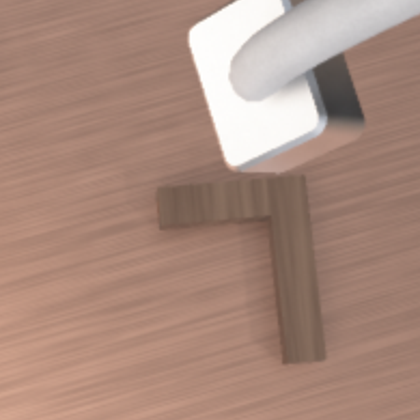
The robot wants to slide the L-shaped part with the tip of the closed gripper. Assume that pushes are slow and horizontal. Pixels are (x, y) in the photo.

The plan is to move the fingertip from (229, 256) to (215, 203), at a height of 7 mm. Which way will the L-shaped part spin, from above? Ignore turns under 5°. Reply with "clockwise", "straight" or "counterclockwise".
clockwise
